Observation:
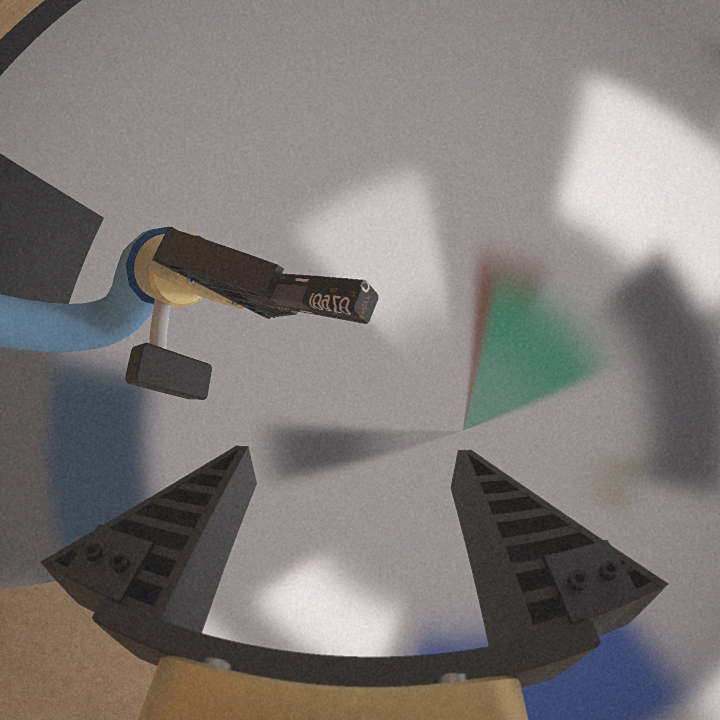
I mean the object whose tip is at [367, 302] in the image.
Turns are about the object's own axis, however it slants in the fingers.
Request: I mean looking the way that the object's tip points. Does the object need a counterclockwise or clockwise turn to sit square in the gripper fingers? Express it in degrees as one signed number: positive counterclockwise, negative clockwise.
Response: -4.8
